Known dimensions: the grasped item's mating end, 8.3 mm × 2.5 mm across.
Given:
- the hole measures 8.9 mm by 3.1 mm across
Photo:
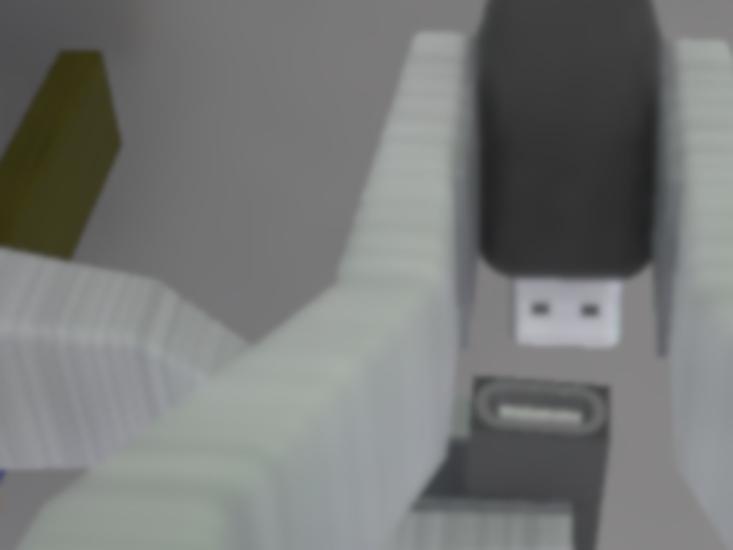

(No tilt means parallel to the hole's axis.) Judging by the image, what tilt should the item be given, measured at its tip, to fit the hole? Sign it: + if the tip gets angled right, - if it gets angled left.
-4°
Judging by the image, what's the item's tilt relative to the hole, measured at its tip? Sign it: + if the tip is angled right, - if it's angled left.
4°
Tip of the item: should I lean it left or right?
Left.
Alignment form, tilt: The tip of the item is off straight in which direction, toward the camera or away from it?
The tip is off straight by 11° toward the camera.
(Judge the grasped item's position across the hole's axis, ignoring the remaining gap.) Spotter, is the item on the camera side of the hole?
Yes
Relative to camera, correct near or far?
Far
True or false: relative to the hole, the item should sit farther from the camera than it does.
True
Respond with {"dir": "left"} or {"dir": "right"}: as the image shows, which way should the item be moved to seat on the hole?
{"dir": "left"}
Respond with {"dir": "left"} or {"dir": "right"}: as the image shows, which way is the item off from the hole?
{"dir": "right"}
